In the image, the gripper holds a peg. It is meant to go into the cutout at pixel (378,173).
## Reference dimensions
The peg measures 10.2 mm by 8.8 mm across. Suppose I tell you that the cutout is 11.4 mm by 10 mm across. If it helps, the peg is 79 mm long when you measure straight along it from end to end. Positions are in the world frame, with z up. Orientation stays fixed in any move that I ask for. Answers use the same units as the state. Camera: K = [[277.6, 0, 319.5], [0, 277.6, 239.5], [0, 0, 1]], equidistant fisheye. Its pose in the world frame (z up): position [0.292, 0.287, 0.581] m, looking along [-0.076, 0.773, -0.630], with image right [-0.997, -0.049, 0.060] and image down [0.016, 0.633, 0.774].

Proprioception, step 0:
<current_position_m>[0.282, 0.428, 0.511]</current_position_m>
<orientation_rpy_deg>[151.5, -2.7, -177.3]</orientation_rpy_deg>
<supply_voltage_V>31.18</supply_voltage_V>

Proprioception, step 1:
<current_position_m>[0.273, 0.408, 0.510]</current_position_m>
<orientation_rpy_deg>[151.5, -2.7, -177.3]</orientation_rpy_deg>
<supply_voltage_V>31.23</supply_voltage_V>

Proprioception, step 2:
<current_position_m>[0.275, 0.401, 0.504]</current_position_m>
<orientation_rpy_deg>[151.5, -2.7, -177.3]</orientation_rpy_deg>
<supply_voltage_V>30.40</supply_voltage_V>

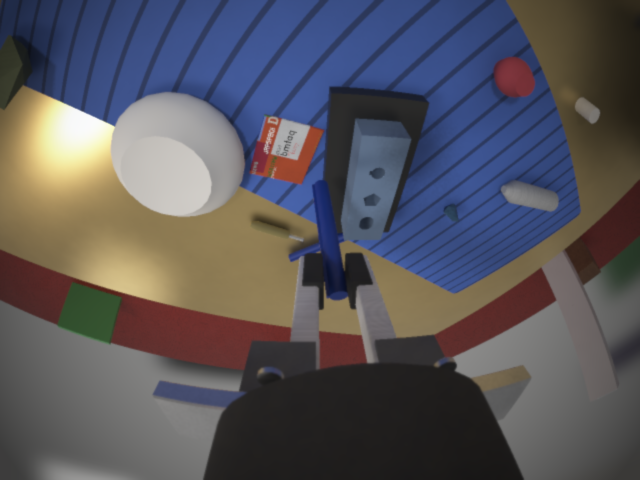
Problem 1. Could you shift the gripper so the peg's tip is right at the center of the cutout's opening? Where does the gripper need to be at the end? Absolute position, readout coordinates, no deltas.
[0.234, 0.402, 0.489]
